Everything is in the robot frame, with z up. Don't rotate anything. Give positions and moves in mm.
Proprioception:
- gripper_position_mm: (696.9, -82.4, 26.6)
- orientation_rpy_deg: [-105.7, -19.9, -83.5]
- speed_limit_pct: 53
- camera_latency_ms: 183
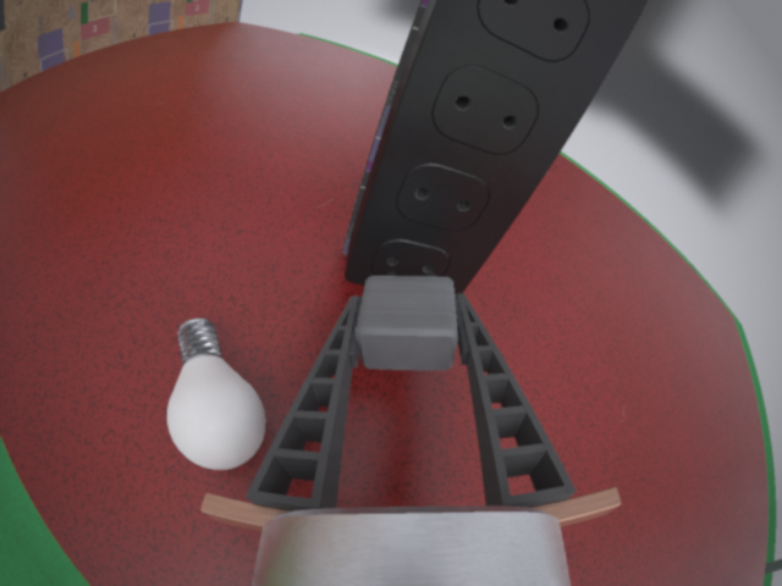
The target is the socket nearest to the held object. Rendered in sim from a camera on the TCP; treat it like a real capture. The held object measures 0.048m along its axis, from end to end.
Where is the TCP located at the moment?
(696.9, -82.4, 26.6)
